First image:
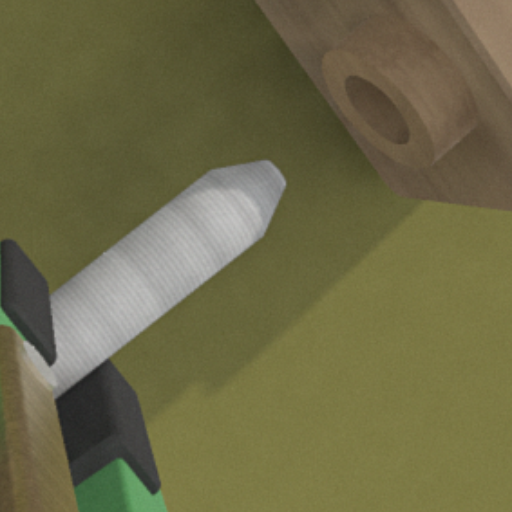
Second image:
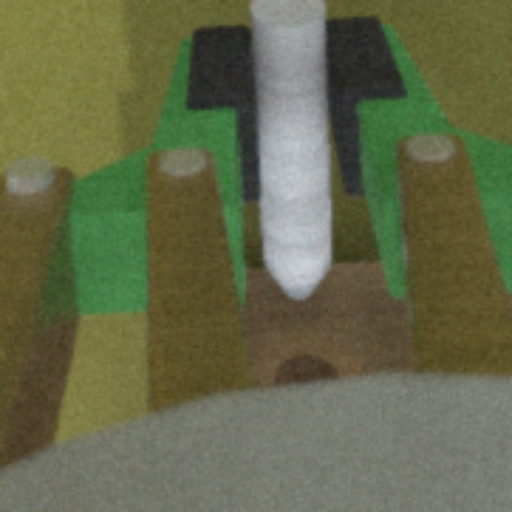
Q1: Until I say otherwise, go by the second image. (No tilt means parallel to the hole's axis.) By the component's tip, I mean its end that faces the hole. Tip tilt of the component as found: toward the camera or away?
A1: As found, the tip is tilted 3° toward the camera.
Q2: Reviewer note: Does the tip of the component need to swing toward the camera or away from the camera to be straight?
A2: The tip needs to swing 3° away from the camera.
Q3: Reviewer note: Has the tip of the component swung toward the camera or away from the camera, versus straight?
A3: The tip has swung 3° toward the camera.
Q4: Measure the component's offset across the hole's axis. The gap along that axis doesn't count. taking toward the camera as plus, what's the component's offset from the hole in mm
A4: -6 mm
